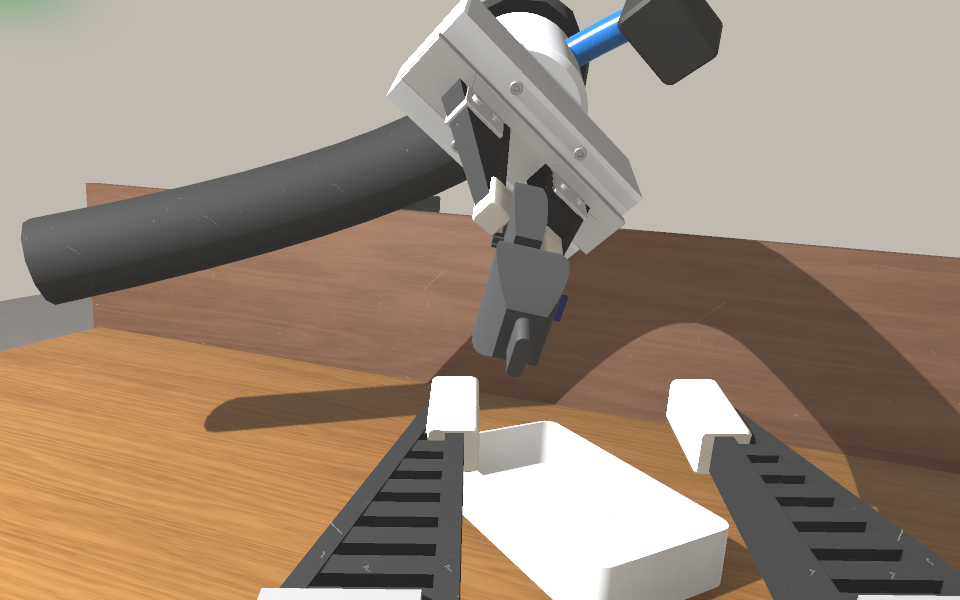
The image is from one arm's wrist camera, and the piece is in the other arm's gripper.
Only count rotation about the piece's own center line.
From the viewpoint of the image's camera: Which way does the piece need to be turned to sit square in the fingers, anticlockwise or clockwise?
Clockwise

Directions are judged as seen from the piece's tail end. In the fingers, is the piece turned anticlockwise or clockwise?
Clockwise

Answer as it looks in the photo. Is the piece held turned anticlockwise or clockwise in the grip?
Anticlockwise
